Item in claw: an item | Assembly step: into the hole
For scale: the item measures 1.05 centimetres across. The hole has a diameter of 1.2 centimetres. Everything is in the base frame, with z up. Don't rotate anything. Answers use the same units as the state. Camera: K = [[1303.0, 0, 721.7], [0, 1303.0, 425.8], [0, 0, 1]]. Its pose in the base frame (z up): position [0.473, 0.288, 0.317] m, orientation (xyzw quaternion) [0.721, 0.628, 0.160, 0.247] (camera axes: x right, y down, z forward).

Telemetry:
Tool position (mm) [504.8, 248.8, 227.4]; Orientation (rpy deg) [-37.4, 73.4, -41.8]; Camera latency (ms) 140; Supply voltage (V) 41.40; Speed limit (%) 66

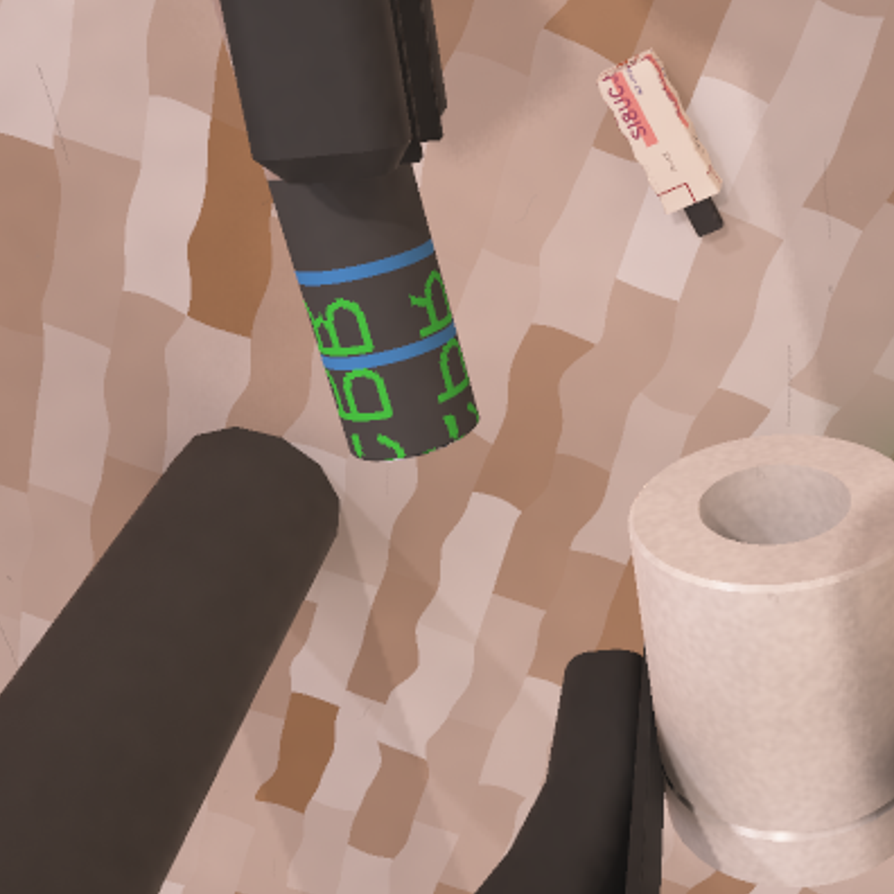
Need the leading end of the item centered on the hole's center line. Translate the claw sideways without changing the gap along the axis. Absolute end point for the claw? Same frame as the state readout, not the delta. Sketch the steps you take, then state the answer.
Now at [504.8, 248.8, 227.4]
Move by [1.7, 28.6, 2.6]
x: 504.8 + 1.7 = 506.5
y: 248.8 + 28.6 = 277.4
z: 227.4 + 2.6 = 230.0
So: [506.5, 277.4, 230.0]

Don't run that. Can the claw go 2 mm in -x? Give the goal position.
[502.8, 248.8, 227.4]
